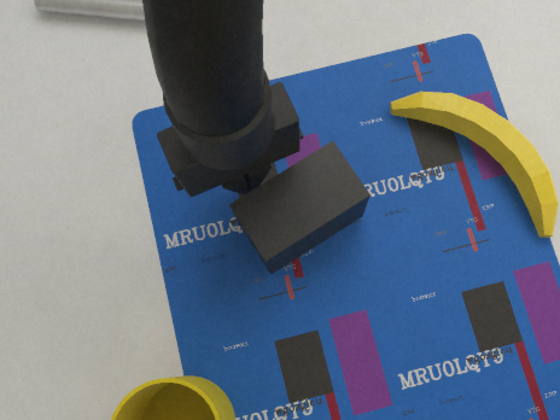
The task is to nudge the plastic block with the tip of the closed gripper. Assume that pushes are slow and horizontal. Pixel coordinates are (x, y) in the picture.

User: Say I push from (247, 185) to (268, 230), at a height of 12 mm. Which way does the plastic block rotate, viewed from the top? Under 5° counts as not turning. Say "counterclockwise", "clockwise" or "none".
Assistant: counterclockwise
